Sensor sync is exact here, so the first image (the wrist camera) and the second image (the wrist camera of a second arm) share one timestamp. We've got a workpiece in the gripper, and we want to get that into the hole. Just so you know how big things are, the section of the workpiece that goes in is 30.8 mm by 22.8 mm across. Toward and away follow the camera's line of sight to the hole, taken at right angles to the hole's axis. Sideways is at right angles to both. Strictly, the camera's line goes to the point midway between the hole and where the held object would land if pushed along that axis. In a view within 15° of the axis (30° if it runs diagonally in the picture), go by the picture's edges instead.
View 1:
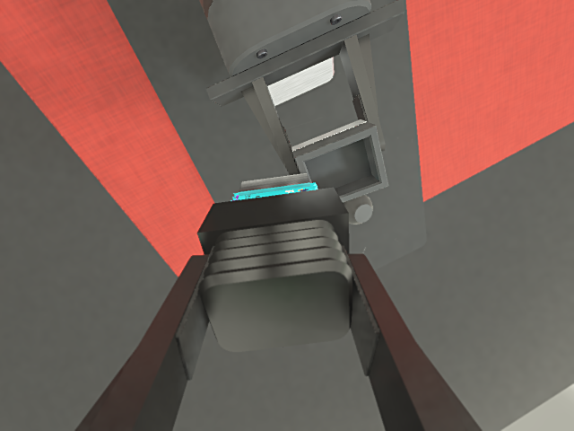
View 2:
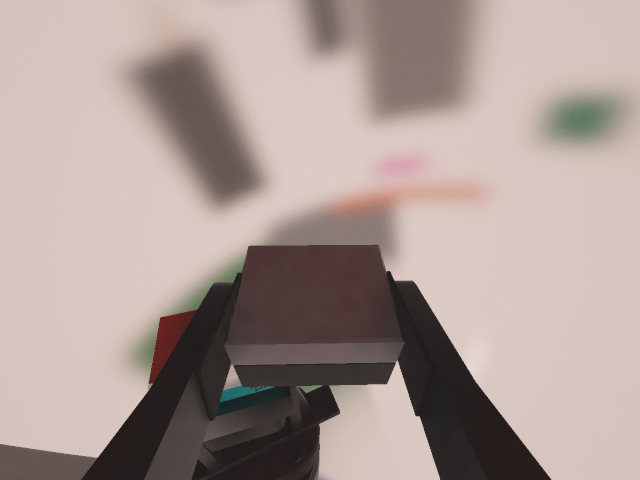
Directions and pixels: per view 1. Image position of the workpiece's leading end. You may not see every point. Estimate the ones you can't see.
(277, 198)
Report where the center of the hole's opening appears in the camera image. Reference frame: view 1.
(343, 172)
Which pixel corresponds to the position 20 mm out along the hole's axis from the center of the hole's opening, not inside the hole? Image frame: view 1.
(354, 187)
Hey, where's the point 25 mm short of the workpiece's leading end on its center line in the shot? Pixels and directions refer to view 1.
(278, 222)
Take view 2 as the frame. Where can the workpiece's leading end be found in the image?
(205, 335)
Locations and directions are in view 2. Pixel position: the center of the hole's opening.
(314, 333)
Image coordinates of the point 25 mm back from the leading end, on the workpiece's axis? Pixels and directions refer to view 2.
(223, 370)
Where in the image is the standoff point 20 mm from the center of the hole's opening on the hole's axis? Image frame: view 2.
(315, 362)
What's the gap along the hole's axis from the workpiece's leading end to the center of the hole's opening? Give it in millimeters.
0.9 mm
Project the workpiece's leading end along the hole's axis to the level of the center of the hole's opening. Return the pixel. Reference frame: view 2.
(204, 334)
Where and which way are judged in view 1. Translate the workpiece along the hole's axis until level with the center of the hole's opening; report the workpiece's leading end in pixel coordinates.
(277, 197)
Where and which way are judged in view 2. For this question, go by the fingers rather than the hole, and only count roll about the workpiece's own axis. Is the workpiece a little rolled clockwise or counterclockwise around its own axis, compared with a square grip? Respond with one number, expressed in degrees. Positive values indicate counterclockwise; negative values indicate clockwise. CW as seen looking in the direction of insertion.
8
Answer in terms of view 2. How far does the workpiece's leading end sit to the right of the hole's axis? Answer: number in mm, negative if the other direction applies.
-31.9
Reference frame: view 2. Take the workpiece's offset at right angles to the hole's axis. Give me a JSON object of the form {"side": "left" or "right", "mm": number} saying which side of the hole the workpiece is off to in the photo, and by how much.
{"side": "left", "mm": 31.9}
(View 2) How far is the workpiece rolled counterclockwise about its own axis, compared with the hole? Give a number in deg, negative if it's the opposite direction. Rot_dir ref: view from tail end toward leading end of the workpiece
-14
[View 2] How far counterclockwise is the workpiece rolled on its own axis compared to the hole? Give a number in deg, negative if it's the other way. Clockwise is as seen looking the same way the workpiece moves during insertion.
-14
